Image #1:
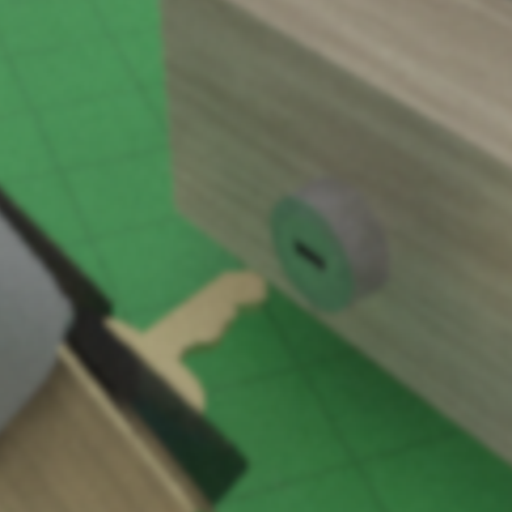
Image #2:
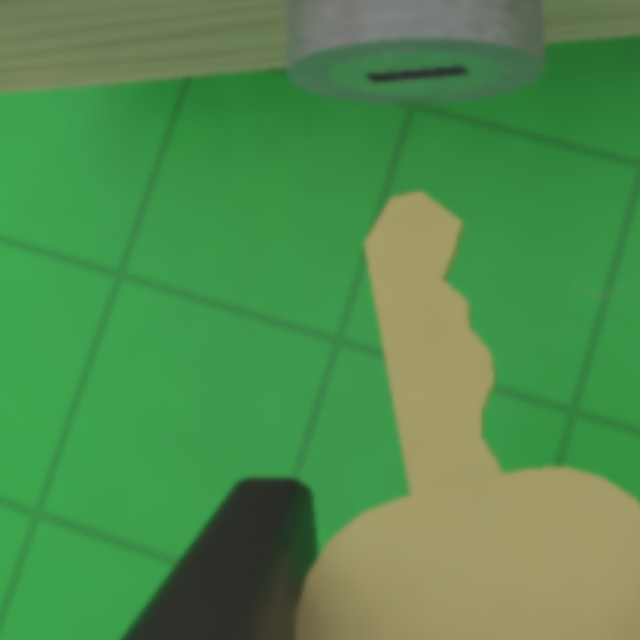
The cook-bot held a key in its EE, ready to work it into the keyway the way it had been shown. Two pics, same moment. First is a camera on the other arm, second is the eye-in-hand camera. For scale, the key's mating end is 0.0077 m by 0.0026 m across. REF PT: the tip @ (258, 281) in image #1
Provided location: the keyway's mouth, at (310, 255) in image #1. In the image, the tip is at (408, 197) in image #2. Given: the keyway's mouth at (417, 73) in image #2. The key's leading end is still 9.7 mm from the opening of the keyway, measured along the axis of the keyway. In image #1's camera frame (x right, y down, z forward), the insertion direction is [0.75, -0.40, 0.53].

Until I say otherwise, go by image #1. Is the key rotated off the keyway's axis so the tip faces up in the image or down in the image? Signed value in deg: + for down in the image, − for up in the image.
-7
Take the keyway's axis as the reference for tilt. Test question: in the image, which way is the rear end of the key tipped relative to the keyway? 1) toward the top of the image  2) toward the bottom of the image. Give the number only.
2
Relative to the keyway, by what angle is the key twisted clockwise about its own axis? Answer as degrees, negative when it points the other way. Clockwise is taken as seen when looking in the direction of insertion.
10
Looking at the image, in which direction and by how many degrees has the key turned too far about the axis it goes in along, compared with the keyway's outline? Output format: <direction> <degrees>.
clockwise 10
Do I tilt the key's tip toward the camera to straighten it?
Yes.
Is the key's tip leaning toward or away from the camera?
It's leaning away from the camera.
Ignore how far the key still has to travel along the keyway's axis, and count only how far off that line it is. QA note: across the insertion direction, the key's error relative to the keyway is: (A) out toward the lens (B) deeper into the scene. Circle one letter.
B
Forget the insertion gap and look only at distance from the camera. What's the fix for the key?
Move it toward the camera.
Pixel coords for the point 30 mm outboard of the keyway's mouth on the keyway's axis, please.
(155, 339)
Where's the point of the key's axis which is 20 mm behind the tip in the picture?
(168, 349)
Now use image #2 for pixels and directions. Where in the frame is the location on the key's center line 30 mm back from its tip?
(485, 595)
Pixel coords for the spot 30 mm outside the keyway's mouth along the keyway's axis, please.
(425, 466)
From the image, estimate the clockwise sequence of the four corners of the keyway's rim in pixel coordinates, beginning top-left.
(362, 73), (462, 64), (471, 73), (374, 82)
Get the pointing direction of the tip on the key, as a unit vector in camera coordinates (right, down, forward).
[-0.22, -0.94, 0.27]
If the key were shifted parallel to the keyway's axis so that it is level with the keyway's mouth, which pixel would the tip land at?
(406, 77)
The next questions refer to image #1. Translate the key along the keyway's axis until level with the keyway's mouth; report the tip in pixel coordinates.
(305, 255)
